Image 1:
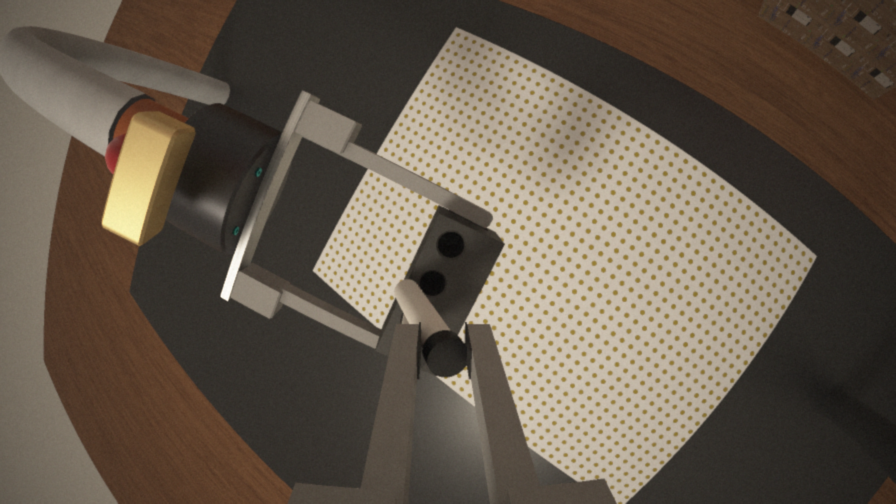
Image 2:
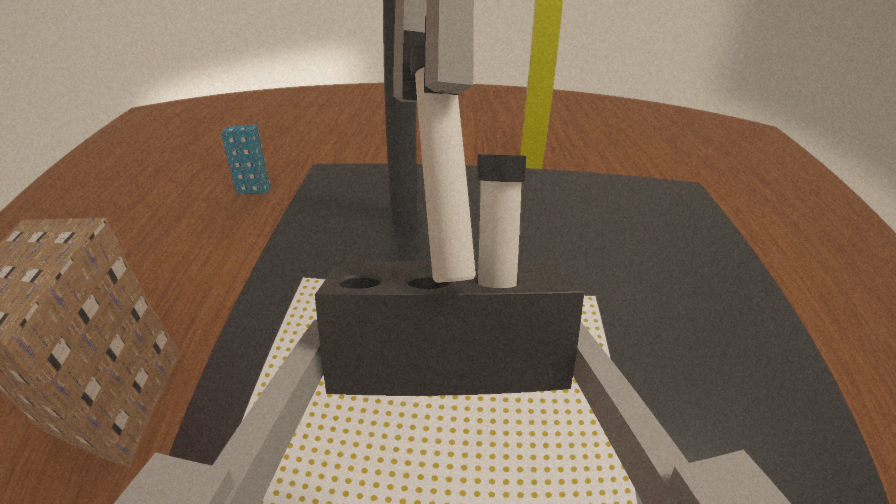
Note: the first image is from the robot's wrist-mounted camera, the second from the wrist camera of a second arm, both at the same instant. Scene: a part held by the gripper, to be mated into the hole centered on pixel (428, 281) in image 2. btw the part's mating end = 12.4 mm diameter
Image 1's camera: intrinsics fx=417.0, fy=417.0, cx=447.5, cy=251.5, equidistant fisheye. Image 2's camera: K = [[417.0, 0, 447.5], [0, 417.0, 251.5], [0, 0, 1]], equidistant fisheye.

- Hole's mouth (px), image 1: (432, 284)
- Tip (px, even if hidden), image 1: (406, 290)
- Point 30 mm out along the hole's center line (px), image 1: (431, 305)
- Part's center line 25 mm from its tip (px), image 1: (417, 309)
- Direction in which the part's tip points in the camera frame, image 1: [-0.29, -0.24, 0.92]
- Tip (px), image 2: (454, 280)
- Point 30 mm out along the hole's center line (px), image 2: (428, 185)
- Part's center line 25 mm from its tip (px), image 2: (446, 194)
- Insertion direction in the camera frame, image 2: [-0.01, 0.97, 0.24]
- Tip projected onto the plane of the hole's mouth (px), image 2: (454, 292)
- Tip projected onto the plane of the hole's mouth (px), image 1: (406, 288)
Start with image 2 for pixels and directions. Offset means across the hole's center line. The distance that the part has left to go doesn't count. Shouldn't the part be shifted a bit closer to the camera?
No
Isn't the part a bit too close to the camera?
Yes
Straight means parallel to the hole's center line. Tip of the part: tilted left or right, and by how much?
Right by 6°
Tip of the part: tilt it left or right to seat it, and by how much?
Left by 6°
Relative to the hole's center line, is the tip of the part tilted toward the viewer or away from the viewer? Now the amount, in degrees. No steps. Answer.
14° toward
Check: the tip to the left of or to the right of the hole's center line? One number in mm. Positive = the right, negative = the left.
7.8
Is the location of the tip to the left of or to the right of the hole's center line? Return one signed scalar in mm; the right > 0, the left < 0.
7.8
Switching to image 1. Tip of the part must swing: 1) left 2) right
2
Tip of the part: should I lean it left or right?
Right.
